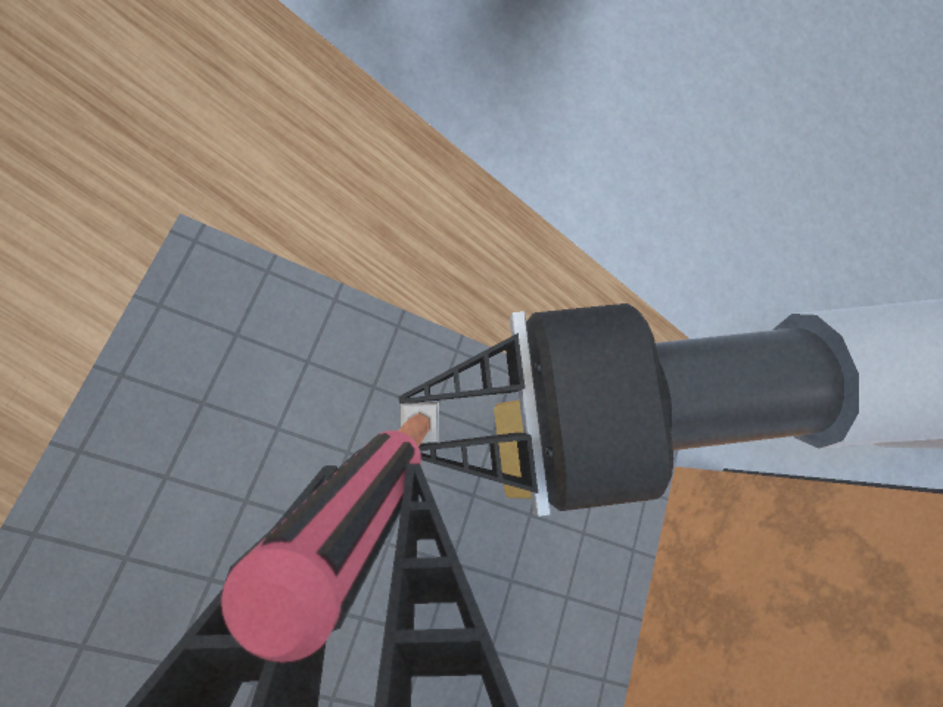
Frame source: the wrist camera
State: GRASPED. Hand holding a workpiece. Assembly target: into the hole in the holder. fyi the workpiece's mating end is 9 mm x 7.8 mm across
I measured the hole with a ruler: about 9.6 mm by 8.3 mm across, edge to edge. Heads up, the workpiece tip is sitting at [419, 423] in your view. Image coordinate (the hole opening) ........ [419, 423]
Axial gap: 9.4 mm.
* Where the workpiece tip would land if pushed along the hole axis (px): [419, 423]
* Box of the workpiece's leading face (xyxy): [410, 414, 428, 433]
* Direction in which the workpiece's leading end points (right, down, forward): [0.06, -0.07, 1.00]
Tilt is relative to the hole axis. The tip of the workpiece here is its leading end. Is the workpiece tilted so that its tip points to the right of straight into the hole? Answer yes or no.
yes
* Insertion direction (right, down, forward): [-0.10, 0.13, 0.99]
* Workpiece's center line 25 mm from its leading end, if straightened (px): [418, 425]
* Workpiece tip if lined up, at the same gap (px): [419, 424]
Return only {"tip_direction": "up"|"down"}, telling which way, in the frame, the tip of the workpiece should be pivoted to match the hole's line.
{"tip_direction": "down"}
